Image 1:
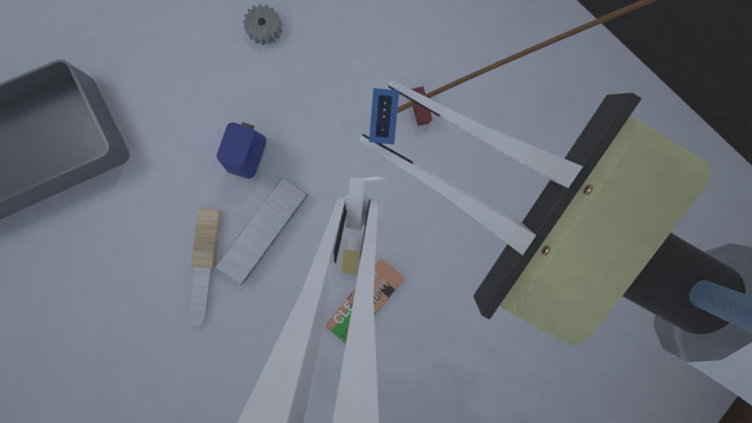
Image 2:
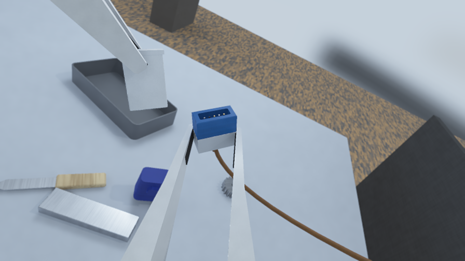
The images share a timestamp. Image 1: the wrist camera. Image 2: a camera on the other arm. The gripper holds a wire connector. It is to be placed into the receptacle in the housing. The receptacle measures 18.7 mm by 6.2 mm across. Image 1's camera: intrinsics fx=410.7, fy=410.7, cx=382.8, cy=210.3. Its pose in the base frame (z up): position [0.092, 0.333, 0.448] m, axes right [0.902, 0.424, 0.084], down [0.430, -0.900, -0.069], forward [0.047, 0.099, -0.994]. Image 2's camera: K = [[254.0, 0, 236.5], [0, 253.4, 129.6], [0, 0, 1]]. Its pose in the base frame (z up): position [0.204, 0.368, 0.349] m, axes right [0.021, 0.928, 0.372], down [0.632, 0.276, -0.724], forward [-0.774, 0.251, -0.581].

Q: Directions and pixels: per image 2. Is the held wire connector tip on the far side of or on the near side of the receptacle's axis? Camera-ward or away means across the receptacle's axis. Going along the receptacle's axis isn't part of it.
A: near side

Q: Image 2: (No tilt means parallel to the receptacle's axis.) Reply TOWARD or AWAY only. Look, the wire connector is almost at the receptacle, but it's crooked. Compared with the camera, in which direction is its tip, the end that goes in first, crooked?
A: TOWARD

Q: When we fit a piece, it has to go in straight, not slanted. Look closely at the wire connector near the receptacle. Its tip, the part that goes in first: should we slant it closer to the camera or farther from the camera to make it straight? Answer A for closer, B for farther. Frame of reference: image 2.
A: B

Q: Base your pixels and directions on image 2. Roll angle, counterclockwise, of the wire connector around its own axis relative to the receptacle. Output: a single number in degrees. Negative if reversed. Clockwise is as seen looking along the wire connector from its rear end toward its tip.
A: 0.1

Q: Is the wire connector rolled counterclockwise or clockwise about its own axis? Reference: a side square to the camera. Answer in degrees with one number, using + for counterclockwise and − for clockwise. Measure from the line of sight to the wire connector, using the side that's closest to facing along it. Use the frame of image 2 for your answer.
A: 2.3

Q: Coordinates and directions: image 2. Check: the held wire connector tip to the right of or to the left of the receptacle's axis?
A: left

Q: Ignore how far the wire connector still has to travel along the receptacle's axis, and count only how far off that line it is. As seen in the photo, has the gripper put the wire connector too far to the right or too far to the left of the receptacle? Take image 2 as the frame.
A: It has put it too far to the left.
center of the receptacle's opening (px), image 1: x=383, y=116
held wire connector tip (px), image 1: x=378, y=197
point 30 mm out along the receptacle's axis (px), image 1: x=380, y=117
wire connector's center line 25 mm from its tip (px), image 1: x=358, y=203
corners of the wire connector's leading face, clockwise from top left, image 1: x=374, y=176, x=386, y=177, x=382, y=217, x=371, y=216
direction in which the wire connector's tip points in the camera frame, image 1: [0.31, -0.13, 0.94]
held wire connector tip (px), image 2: x=149, y=107
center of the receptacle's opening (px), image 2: x=214, y=113
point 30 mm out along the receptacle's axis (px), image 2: x=213, y=66
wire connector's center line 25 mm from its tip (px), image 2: x=142, y=56
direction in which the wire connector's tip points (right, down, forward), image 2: [-0.01, 0.92, 0.40]
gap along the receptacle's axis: 12.9 mm
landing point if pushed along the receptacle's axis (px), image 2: x=153, y=127
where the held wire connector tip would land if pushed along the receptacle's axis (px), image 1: x=380, y=191
